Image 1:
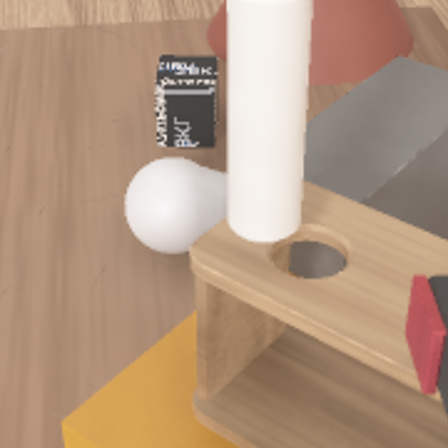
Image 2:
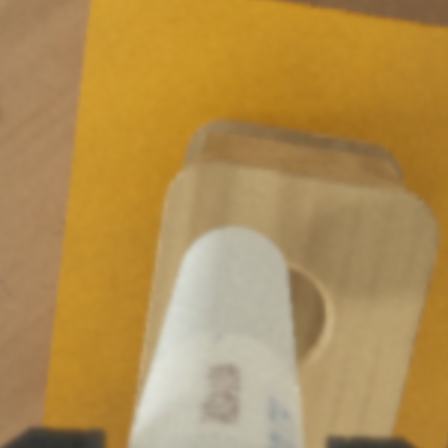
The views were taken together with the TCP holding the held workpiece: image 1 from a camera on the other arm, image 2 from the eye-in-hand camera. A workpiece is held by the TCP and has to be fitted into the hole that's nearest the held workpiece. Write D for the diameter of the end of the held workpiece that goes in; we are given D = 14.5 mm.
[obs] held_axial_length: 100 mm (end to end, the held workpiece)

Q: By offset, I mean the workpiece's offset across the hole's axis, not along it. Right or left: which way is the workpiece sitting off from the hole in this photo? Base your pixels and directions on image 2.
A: left
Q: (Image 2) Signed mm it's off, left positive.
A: 5.3 mm
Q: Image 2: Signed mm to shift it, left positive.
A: -5.3 mm
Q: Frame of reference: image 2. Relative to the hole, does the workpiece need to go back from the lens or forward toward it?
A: Back from the lens, 8.0 mm.
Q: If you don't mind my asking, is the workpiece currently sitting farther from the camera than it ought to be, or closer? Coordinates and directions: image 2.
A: closer
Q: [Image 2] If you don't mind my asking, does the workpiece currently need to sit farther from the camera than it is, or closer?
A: farther
